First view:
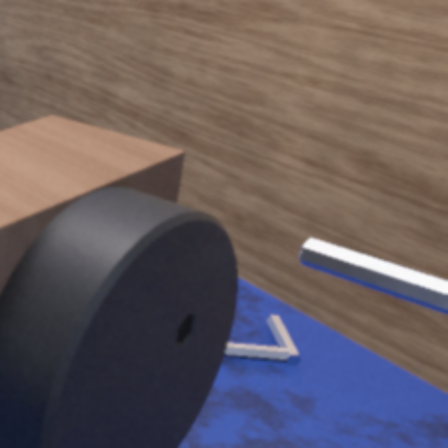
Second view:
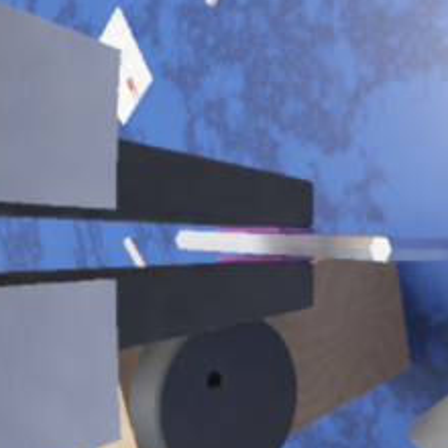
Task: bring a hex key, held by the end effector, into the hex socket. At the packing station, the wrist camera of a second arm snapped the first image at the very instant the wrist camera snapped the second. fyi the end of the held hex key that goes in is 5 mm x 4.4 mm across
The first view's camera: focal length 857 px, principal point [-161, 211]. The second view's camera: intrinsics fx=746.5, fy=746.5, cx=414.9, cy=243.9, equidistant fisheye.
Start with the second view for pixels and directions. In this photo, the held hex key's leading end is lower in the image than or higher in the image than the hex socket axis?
Higher

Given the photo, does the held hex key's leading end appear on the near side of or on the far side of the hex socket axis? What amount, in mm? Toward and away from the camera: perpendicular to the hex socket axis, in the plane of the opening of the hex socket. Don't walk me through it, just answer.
Near side, 17 mm

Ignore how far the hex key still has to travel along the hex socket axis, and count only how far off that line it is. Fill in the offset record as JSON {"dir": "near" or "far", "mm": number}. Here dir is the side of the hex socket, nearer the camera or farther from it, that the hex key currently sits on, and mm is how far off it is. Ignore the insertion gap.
{"dir": "near", "mm": 17}

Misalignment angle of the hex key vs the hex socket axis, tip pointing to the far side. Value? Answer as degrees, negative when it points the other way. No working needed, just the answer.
-0.3

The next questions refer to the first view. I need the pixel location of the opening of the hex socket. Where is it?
[186, 330]

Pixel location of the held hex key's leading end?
[304, 251]

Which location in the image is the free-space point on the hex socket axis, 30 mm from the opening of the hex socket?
[396, 421]

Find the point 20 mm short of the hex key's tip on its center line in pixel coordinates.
[427, 292]

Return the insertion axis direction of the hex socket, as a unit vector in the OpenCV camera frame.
[-0.63, -0.30, 0.72]

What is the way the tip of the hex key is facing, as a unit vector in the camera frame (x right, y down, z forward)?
[-0.62, -0.30, 0.72]

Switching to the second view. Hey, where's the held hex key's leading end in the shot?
[183, 239]

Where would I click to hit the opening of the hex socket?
[215, 380]

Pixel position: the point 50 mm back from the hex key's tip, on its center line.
[318, 246]

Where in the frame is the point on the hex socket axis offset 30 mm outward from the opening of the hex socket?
[290, 397]

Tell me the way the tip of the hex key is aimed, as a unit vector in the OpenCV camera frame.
[-0.79, -0.03, 0.61]

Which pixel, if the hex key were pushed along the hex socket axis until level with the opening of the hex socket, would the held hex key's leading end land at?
[182, 239]

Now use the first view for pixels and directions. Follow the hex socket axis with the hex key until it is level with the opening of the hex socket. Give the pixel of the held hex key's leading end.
[303, 251]
